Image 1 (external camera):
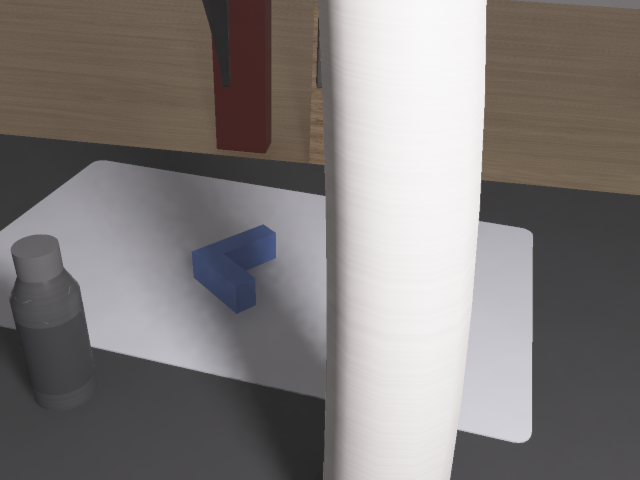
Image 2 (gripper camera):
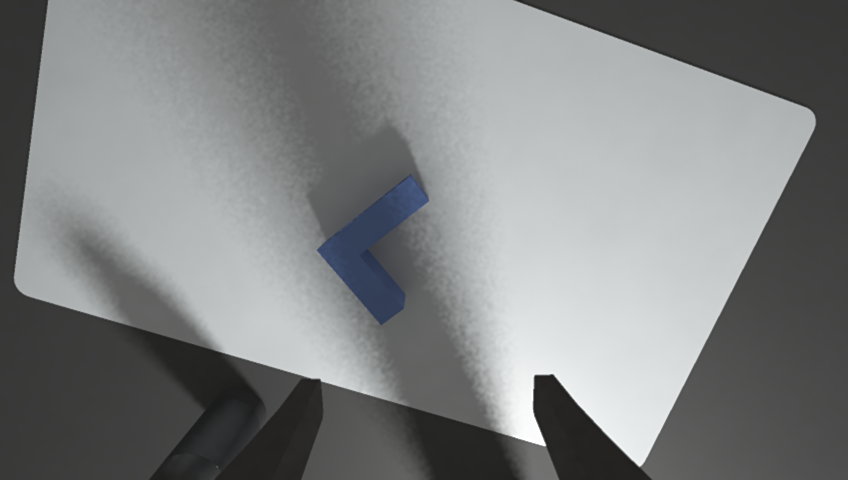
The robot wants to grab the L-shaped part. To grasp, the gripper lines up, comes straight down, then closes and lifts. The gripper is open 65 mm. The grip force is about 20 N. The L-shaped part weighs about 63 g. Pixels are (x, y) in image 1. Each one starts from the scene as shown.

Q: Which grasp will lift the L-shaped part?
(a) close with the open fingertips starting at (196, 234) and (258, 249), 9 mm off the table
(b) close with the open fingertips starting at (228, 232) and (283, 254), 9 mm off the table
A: (b)
